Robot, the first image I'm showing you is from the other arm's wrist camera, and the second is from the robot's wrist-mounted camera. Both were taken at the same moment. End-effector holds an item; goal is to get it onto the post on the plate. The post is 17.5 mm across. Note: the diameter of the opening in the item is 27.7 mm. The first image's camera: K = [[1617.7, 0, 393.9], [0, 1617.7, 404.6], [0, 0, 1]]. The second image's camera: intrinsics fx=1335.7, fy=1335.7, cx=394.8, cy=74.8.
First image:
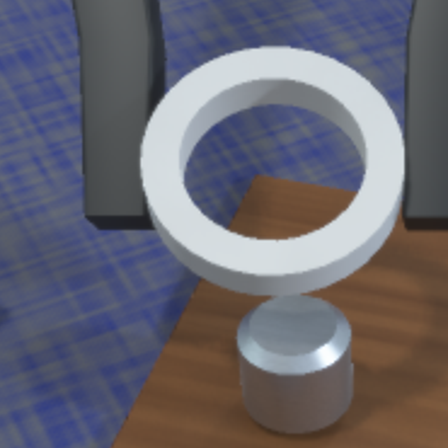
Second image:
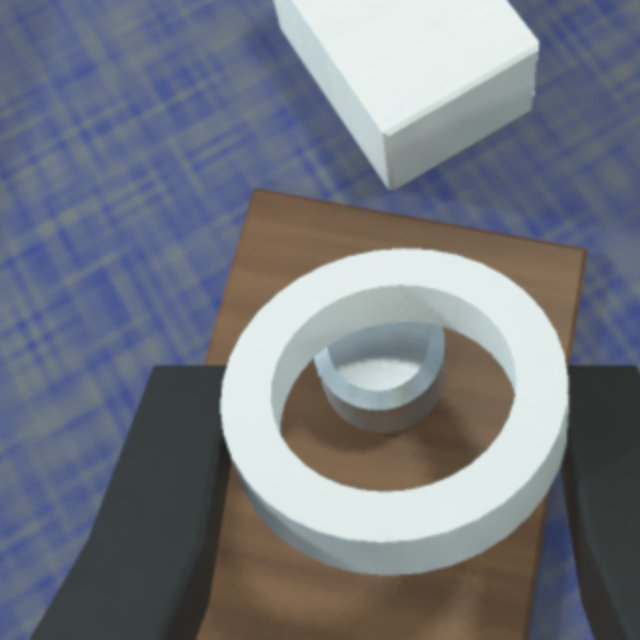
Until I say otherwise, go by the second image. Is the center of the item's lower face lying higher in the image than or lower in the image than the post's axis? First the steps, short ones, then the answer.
Bottom at (398, 417), post at (377, 339)
Gap along the axis ≈ 16.1 mm
Pushed straight on, it lands at (404, 448)
Its miss has a component of 109.2 px toward the bottom of the picture
Scale that way ≈ 7.72 px/mm
Offset = 109.2 / 7.72 = 14.1 mm
So: Lower
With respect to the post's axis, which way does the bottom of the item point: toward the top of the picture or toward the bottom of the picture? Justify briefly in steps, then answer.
Bottom at (398, 417)
10 mm back along its center line: (390, 365)
If it were straight, that would be at (395, 395)
The difference has a component of 31.6 px toward the top of the picture
At about 9.01 px/mm, that's 31.6 / 9.01 = 3.5 mm
Its tail end leans asin(3.5 / 10) = 20° that way, so its bottom points toward the bottom of the picture
So: Down
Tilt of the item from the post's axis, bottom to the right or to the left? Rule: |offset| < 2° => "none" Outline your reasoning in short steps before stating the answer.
Bottom at (398, 417)
10 mm back along its center line: (390, 365)
If it were straight, that would be at (395, 395)
The difference has a component of 5.1 px to the left
At about 9.08 px/mm, that's 5.1 / 9.08 = 0.6 mm
Its tail end leans asin(0.6 / 10) = 3° that way, so its bottom points to the right
So: Right
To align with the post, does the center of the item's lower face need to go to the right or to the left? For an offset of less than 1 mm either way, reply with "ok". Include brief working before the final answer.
Bottom at (398, 417), post at (377, 339)
Gap along the axis ≈ 16.1 mm
Pushed straight on, it lands at (404, 448)
Its miss has a component of 26.4 px to the right
Scale that way ≈ 7.75 px/mm
Offset = 26.4 / 7.75 = 3.4 mm
So: Left
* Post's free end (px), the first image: (293, 324)
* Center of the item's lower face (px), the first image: (275, 182)
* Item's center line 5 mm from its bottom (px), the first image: (273, 164)
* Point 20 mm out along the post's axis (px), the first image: (286, 224)
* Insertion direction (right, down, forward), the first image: [0.00, 0.69, 0.73]
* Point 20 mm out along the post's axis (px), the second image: (368, 290)
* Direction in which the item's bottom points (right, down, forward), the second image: [0.10, 0.74, 0.66]
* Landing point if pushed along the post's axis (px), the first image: (280, 262)
